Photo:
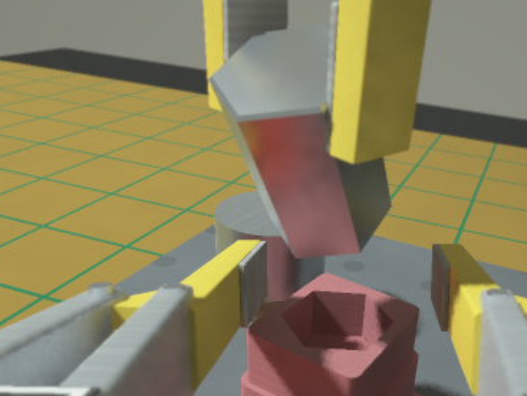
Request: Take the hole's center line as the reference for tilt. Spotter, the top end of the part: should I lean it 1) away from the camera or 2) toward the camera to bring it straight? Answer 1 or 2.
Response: 1
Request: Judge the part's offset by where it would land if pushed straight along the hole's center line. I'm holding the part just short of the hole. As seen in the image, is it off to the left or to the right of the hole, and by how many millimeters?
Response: To the left, 4.2 mm
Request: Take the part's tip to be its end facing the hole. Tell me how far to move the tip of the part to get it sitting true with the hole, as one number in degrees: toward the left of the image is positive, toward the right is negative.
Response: 13°
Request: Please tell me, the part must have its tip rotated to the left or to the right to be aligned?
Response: To the left.
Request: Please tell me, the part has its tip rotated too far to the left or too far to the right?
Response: Too far to the right.
